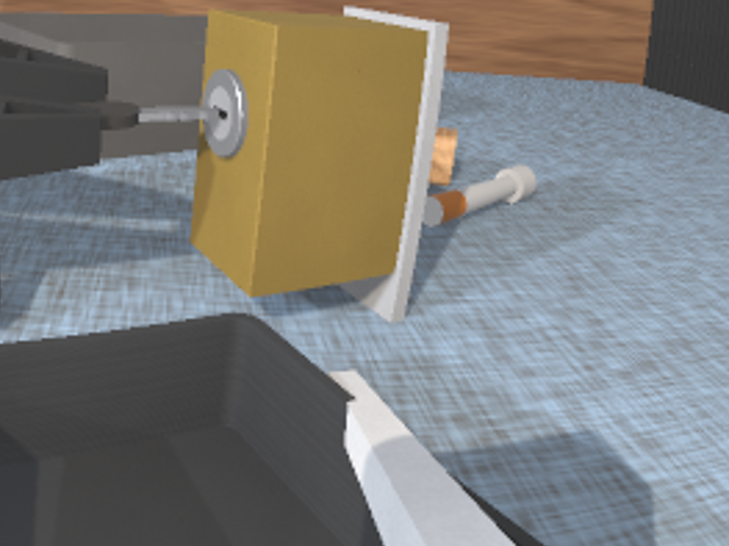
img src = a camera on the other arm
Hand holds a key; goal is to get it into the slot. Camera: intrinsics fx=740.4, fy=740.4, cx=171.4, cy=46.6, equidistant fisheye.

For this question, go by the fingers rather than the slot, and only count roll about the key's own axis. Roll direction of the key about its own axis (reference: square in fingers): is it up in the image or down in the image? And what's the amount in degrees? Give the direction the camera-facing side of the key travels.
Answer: Can't tell exactly from this view: somewhere between 42° up and 1° down. A closer look or another angle would help.

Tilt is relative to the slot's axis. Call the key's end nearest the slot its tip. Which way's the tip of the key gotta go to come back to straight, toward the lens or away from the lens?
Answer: Away

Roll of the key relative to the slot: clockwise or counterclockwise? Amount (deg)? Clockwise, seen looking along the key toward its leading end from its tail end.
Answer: Hard to tell from this view: probably between 33° clockwise and 10° counterclockwise. I'd look again from closer, or from another side.

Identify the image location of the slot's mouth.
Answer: [219, 113]

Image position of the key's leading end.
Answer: [218, 113]

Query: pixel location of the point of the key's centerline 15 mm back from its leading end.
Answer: [158, 114]

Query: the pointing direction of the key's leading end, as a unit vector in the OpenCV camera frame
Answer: [1.00, -0.02, 0.02]

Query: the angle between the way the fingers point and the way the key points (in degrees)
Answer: 5

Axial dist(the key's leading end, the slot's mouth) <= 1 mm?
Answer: Yes

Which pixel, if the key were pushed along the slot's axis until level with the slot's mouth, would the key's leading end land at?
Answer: [220, 113]

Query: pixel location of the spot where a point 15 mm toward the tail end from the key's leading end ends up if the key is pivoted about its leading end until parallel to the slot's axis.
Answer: [162, 114]
